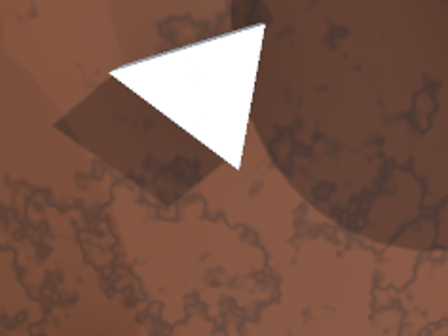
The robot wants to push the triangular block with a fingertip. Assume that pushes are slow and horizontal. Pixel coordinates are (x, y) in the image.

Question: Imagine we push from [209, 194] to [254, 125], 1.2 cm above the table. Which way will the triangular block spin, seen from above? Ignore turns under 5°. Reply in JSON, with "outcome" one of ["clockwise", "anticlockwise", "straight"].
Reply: {"outcome": "anticlockwise"}

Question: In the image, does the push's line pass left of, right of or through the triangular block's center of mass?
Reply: Right of it

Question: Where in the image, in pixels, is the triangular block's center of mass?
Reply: [206, 86]

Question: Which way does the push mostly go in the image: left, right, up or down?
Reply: up
